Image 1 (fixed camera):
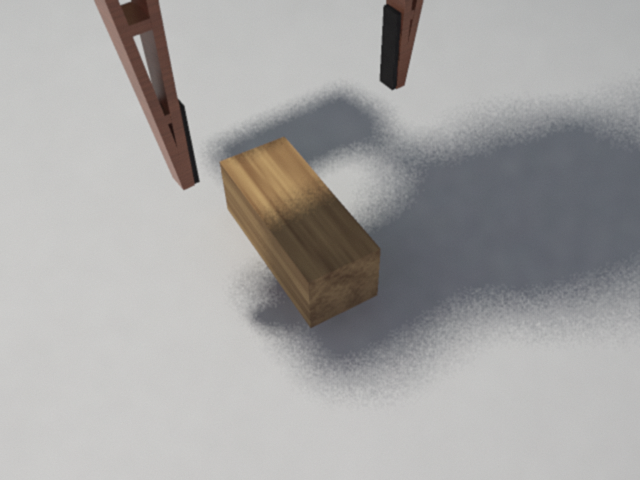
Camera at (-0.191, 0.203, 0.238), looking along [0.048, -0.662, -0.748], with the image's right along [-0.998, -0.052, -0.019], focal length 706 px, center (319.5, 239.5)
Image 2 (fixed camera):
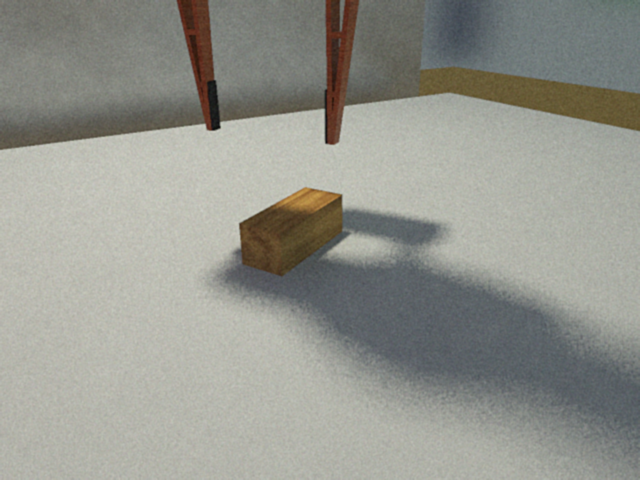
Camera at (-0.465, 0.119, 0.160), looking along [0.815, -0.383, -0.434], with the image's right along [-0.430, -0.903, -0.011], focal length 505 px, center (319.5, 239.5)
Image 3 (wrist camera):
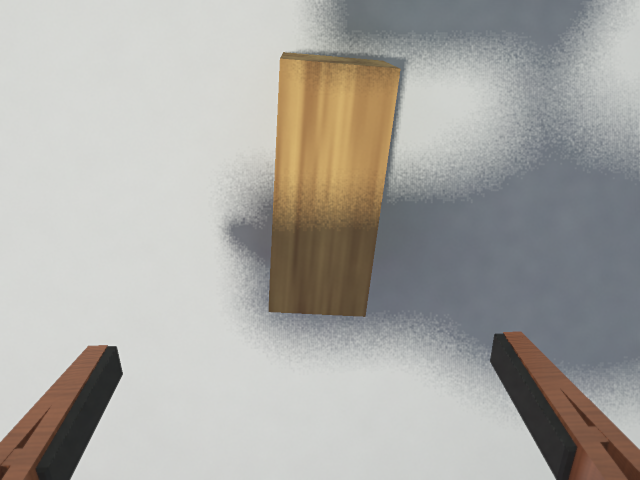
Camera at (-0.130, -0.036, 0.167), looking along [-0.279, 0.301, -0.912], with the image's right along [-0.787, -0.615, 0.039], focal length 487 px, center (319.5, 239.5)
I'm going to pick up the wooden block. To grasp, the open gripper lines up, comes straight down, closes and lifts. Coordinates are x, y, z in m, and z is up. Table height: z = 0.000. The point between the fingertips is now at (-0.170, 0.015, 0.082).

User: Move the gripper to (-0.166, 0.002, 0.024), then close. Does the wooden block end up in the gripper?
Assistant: Yes

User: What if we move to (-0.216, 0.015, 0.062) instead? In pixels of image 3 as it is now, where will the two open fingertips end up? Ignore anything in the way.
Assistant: (296, 394) and (579, 383)

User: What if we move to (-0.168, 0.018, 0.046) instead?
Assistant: (152, 282) and (432, 274)

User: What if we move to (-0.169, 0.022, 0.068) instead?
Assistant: (122, 336) and (445, 326)

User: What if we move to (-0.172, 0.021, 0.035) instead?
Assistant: (168, 277) and (425, 269)
